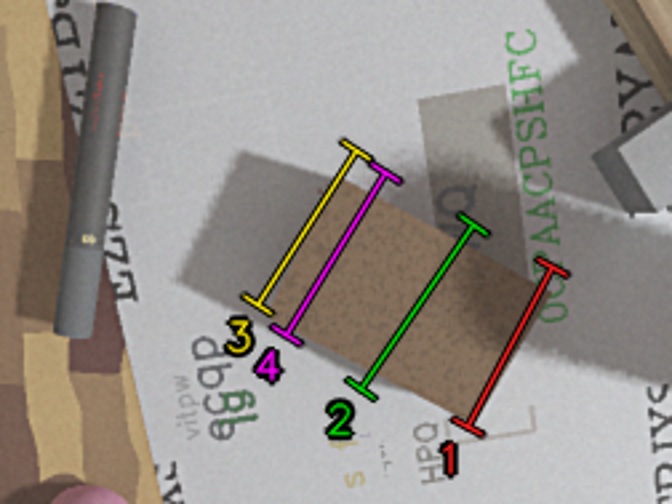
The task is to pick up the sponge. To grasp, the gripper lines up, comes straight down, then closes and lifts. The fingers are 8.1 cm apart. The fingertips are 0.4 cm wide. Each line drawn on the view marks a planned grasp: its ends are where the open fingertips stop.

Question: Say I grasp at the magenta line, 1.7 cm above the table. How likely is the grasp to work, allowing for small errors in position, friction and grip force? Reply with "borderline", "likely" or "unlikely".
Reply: likely
